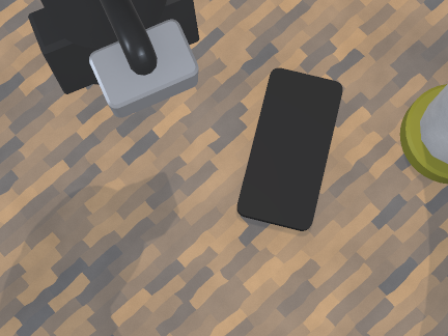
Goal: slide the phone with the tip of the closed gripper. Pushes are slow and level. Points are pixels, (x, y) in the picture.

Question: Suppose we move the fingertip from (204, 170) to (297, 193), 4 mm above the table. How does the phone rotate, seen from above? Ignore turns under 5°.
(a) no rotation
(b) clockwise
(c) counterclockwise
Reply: c

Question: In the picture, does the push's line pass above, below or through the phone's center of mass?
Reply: Below it

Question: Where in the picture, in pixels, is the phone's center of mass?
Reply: (290, 148)

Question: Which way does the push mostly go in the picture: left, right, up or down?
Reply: right
